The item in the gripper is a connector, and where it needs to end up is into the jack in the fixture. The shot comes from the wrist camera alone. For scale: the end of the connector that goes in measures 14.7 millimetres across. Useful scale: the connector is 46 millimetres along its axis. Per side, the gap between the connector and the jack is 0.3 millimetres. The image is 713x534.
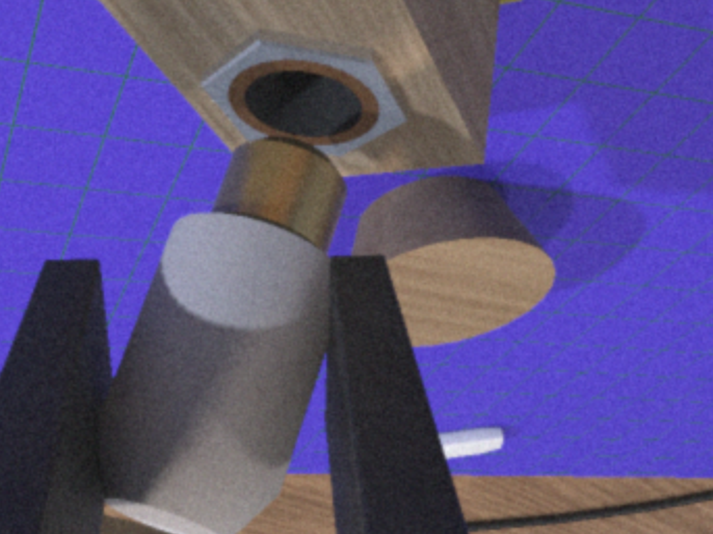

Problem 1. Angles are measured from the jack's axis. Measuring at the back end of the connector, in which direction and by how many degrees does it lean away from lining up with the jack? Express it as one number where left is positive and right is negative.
+9.6°

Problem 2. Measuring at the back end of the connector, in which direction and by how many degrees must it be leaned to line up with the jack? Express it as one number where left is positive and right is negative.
-9.6°

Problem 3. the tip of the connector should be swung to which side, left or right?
left

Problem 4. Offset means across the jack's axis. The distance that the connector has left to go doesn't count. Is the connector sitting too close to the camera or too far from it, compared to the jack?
Too close

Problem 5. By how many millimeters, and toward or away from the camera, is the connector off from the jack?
4 mm toward the camera.
